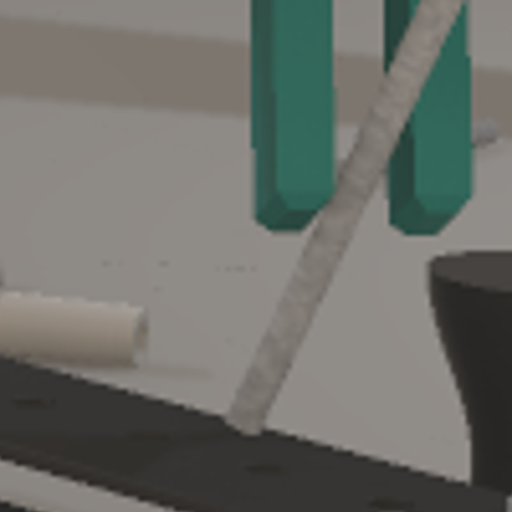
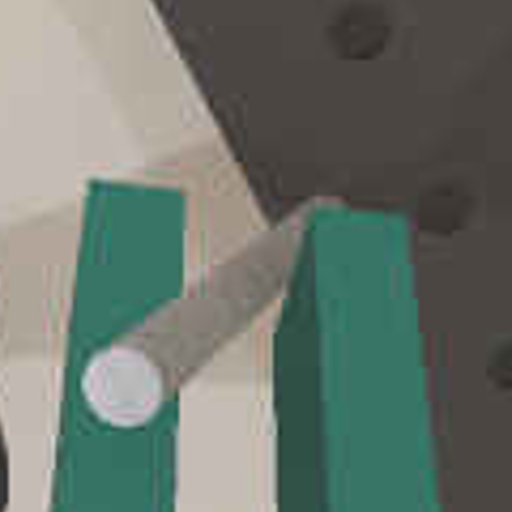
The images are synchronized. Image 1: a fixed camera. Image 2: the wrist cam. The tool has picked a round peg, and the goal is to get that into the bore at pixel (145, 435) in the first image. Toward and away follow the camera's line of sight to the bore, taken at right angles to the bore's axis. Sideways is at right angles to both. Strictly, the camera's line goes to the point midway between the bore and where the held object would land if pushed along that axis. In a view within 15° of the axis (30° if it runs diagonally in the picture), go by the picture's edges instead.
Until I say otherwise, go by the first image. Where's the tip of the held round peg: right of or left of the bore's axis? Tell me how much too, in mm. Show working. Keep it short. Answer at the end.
Tip at [242, 425], bore at [145, 435]
Gap along the axis ≈ 1.0 mm
Pushed straight in, it lands at [241, 433]
Its miss has a component of 95.7 px right
Scale that way ≈ 8.79 px/mm
Offset = 95.7 / 8.79 = 10.9 mm
Answer: 10.9 mm right
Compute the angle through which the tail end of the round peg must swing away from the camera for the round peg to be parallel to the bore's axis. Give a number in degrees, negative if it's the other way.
8
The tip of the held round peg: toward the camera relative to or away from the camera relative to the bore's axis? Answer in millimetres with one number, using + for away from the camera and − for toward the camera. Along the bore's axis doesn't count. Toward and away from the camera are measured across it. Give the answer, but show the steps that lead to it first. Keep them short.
The first image: tip at [242, 425], bore at [145, 435]
The second image: tip at [324, 217], bore at [443, 209]
Let g be the gap along the axis, d the offset away from the first image's camera, and s the offset to the right in the first image
s ≈ 10.9 mm
In the first image it looks 1.7 mm out along the axis: 0.98 g + 0.21 d = 1.7
In the second image it looks -10.1 mm across the axis (right is positive): -0.74 d - 0.67 s = -10.1
Solving: g = 0.9 mm, d = 3.8 mm
Answer: 3.8
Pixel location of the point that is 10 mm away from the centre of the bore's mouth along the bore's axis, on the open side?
[150, 348]
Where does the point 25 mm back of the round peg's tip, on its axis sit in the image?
[332, 234]
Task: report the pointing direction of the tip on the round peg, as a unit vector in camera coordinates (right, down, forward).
[-0.40, 0.89, 0.20]
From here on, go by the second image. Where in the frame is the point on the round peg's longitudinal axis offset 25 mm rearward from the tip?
[268, 265]
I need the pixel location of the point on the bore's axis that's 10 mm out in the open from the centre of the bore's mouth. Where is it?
[467, 252]
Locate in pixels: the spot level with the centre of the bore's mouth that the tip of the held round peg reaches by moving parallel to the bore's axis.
[323, 213]
